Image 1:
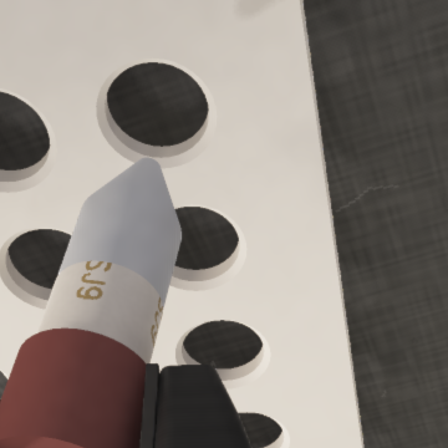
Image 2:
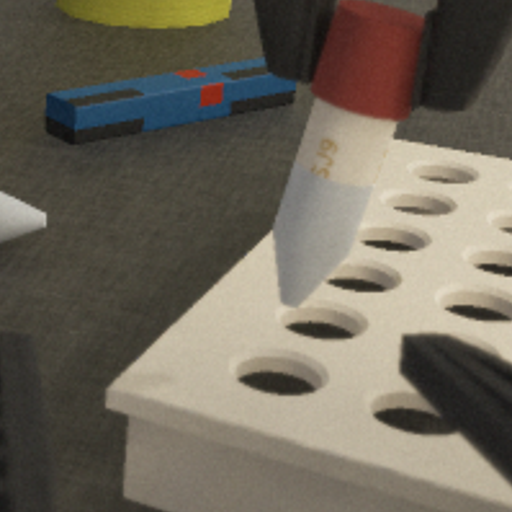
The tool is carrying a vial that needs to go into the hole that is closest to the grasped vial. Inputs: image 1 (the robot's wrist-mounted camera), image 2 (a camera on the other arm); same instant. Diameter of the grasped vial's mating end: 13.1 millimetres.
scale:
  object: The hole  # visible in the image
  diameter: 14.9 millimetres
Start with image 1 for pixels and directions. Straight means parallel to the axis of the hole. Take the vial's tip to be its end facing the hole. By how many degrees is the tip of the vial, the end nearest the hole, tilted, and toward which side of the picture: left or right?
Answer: 7° to the right
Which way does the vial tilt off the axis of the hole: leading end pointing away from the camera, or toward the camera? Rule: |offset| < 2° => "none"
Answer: Toward
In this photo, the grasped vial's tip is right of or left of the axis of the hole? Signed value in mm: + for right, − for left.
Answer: -0.4
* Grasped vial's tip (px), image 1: [149, 167]
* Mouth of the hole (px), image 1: [156, 115]
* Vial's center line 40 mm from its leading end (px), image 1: [78, 402]
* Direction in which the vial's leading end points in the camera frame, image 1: [0.12, -0.82, 0.57]
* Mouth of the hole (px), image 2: [278, 370]
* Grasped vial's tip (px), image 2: [289, 303]
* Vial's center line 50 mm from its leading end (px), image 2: [388, 16]
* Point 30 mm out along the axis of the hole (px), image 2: [298, 209]
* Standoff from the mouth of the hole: 13.2 mm
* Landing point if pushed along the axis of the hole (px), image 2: [280, 371]
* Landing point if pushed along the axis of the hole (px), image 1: [154, 116]
